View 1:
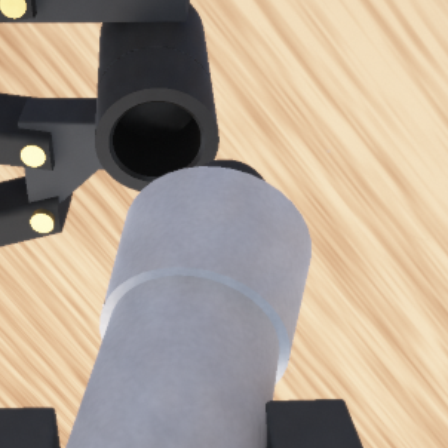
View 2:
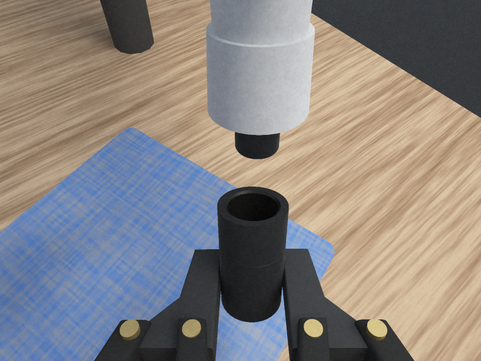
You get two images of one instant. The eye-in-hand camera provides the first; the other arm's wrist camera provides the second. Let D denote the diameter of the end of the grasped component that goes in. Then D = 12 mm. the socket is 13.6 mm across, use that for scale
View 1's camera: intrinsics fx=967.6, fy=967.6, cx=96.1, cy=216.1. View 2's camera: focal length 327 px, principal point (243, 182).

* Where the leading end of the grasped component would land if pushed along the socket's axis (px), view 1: (221, 144)
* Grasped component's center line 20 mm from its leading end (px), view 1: (206, 282)
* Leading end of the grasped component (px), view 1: (228, 192)
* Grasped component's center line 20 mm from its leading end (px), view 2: (258, 76)
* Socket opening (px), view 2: (252, 204)
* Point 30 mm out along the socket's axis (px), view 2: (255, 91)
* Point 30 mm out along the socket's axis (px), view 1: (162, 268)
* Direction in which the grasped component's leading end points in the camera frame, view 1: [0.24, -0.59, 0.77]
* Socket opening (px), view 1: (156, 142)

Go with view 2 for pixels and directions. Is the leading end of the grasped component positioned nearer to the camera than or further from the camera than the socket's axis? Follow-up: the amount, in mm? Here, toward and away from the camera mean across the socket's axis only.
9.9 mm further

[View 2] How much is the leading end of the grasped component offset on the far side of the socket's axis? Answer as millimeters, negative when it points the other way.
9.9
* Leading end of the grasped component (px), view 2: (256, 146)

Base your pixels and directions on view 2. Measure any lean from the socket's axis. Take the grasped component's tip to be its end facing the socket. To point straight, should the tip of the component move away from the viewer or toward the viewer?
toward
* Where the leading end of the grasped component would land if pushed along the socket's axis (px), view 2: (255, 186)
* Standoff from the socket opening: 12.6 mm

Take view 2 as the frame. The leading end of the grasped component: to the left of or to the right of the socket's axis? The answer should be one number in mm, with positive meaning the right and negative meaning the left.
0.7

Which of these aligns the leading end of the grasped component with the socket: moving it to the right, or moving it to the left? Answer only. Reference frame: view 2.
Left
